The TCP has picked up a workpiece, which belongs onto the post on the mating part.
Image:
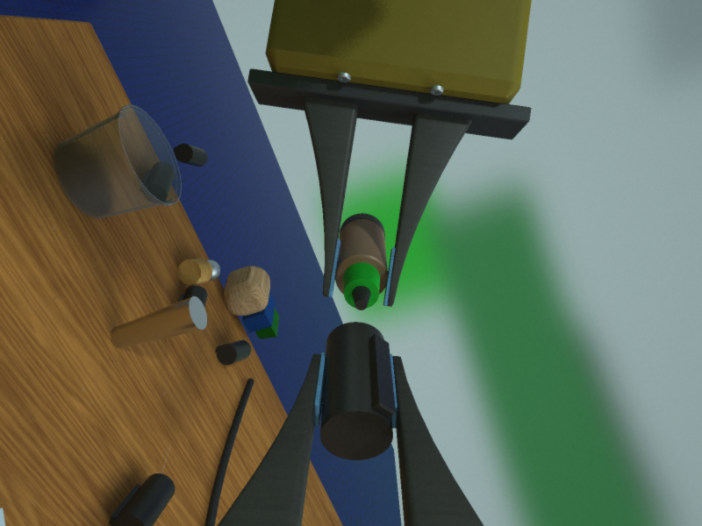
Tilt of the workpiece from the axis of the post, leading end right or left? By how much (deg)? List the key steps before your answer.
Leading end at (355, 344)
30 mm back along its center line: (356, 426)
If it were straight, that would be at (353, 420)
The difference has a component of 3.3 px right
At about 4.18 px/mm, that's 3.3 / 4.18 = 0.8 mm
Its tail end leans asin(0.8 / 30) = 2° that way, so its leading end points left
Answer: 2° left
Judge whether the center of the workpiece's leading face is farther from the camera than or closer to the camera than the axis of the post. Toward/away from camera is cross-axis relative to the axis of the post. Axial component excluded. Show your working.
Leading end at (355, 344), post at (361, 305)
Gap along the axis ≈ 27.3 mm
Pushed straight on, it lands at (357, 296)
Its miss has a component of 9.1 px closer to the camera
Scale that way ≈ 2.47 px/mm
Offset = 9.1 / 2.47 = 3.7 mm
Answer: closer
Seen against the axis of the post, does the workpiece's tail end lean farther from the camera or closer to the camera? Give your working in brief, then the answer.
If it were straight, the workpiece would be seen about 37° from end-on
It's seen about 41° from end-on
Its tail end leans 41 - 37 = 4° farther from the camera, so its leading end points closer to the camera
Answer: farther
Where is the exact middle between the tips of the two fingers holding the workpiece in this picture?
(356, 363)
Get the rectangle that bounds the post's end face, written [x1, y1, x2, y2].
[355, 300, 367, 310]
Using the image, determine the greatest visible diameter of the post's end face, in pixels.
12
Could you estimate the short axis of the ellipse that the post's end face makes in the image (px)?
10
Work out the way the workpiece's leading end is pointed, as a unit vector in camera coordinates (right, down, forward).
[0.00, -0.52, 0.86]
